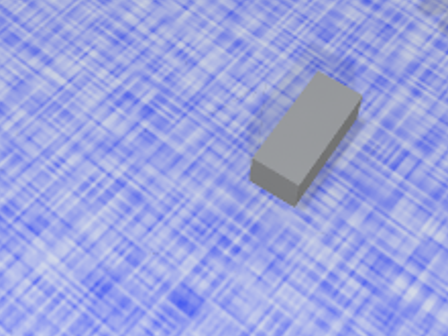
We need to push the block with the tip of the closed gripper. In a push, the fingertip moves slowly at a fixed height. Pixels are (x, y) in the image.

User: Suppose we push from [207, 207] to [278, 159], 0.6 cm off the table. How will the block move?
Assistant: It slides along with almost no turn.
